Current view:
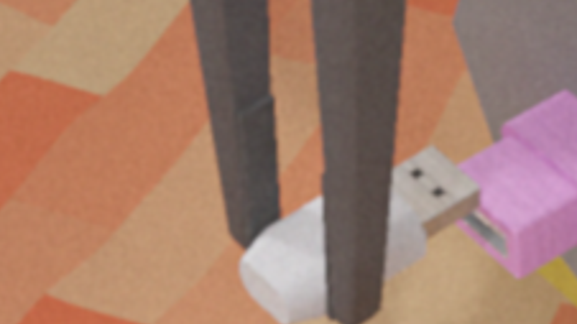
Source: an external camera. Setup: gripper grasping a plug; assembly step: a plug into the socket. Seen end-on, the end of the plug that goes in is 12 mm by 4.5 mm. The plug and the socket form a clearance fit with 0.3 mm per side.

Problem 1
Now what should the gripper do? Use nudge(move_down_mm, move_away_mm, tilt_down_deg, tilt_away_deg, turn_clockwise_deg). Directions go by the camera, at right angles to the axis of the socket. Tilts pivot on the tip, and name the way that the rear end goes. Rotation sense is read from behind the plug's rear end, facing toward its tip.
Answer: nudge(8.8, 9.8, -1, 2, -3)
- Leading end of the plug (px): (457, 175)
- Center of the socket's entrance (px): (481, 226)
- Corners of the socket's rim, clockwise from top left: (456, 193), (505, 235), (507, 258), (459, 216)
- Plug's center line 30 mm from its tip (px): (298, 272)
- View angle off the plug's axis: 66 degrees
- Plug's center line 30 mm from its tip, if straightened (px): (294, 268)
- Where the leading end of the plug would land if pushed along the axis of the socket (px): (474, 165)
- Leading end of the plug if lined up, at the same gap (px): (464, 236)
